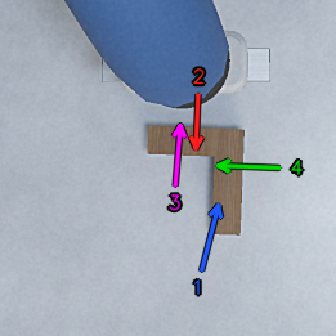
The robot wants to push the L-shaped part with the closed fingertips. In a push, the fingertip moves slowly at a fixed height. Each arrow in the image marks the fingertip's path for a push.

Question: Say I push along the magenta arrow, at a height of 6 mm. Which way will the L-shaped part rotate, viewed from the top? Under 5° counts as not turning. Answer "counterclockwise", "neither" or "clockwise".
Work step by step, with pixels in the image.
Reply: The push goes from (175, 185) to (180, 125).
In the image, it goes mostly up.
The center of mass is at (210, 165).
The push's line passes left of the center of mass.
Pushing up, left of the center of mass, turns it clockwise.
Answer: clockwise
